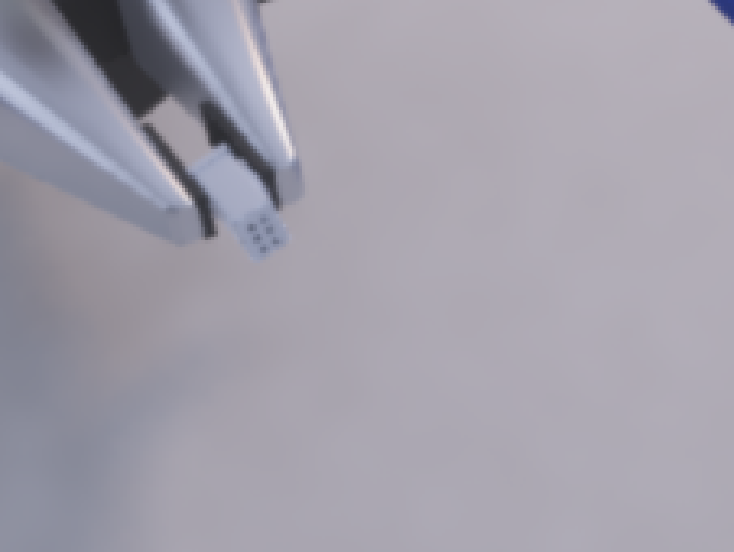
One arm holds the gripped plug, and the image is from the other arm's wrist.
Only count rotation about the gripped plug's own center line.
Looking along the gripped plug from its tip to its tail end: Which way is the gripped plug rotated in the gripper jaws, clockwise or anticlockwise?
anticlockwise
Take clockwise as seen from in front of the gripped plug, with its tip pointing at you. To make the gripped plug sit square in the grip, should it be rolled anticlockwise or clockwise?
clockwise
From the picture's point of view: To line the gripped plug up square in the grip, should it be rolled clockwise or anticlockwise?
clockwise
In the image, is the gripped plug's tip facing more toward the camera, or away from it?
toward
